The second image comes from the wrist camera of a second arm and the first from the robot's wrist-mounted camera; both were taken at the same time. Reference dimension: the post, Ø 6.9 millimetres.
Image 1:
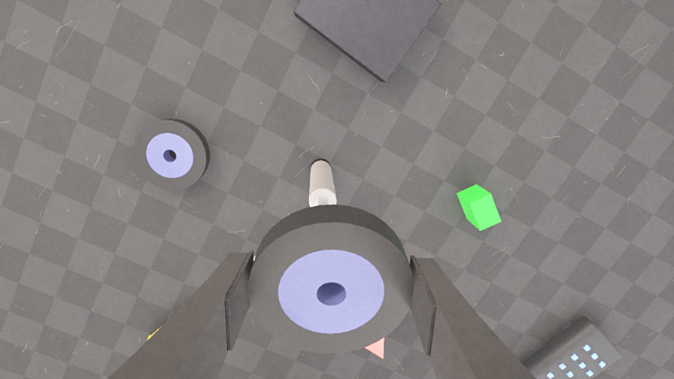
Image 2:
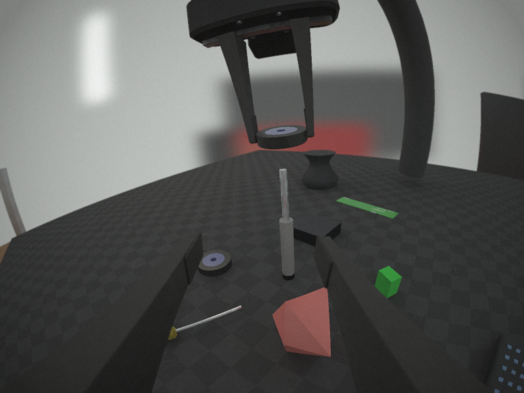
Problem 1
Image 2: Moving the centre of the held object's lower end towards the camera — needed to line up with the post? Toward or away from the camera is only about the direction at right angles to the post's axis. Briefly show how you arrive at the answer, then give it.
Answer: Image 2: leading end at (282, 141), post at (282, 169)
Image 1: leading end at (330, 270), post at (325, 244)
Let g be the gap along the axis, d the offset away from image 2's camera, and s the offset to the right in image 2
s ≈ 1.4 mm
In image 2 it looks 25.8 mm out along the axis: 0.97 g + 0.24 d = 25.8
In image 1 it looks 7.8 mm out along the axis: 0.42 g - 0.91 d - 0.06 s = 7.8
Solving: g = 25.8 mm, d = 3.2 mm
So: yes
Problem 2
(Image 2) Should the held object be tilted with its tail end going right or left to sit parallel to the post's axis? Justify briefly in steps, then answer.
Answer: Leading end at (282, 141)
10 mm back along its center line: (281, 131)
If it were straight, that would be at (281, 131)
The difference has a component of 0.5 px left
At about 1.1 px/mm, that's 0.5 / 1.1 = 0.5 mm
Its tail end leans asin(0.5 / 10) = 3° that way, so its leading end points right
So: right
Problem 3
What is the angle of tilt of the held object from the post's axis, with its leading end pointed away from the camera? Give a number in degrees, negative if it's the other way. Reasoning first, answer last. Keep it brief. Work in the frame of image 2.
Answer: If it were straight, the held object would be seen about 83° from end-on
It's seen about 75° from end-on
Its tail end leans 83 - 75 = 8° towards the camera, so its leading end points away from the camera
So: 8
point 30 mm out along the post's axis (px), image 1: (328, 287)
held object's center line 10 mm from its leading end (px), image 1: (331, 292)
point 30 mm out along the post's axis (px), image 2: (280, 137)
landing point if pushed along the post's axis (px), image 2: (284, 168)
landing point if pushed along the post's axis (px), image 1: (328, 236)
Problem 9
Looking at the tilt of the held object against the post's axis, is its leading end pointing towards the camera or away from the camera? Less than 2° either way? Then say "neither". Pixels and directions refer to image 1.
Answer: towards
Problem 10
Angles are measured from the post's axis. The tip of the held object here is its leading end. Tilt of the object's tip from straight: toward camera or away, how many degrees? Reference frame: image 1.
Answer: Toward, 9°
